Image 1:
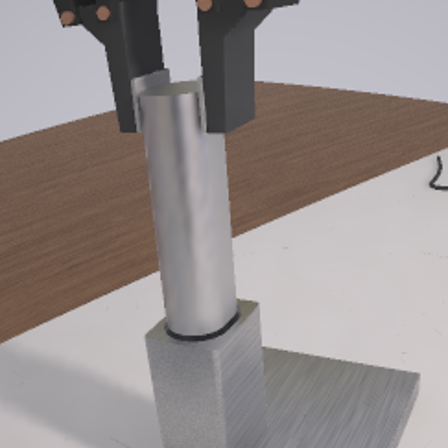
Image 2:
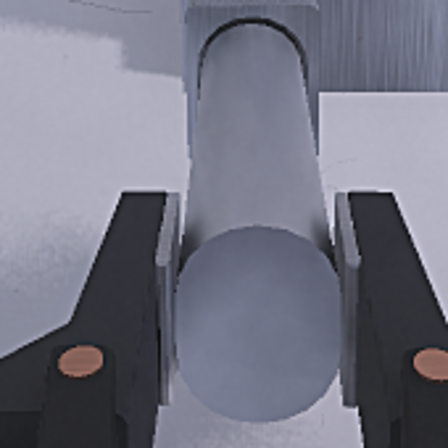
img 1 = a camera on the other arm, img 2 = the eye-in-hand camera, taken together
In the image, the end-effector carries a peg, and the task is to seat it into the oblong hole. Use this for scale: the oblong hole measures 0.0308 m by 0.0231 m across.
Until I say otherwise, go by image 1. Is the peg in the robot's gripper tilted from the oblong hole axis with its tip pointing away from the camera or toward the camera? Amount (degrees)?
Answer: 0°
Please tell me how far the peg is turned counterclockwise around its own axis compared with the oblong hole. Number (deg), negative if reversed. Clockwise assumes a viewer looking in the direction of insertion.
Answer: 0
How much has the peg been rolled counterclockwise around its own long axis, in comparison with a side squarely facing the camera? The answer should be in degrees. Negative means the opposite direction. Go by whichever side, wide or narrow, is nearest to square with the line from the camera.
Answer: -31
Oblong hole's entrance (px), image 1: (203, 319)
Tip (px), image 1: (202, 315)
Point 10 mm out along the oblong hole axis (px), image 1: (200, 295)
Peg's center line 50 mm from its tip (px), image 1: (189, 184)
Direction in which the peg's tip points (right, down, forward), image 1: [0.05, 0.88, 0.47]
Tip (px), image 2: (251, 87)
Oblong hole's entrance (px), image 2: (252, 85)
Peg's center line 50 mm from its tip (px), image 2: (254, 201)
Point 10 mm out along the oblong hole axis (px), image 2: (253, 103)
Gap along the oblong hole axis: 1 mm
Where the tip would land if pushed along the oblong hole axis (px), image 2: (251, 85)
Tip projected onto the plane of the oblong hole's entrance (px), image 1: (202, 319)
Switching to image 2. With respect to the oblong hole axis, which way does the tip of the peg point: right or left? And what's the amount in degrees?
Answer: 0°
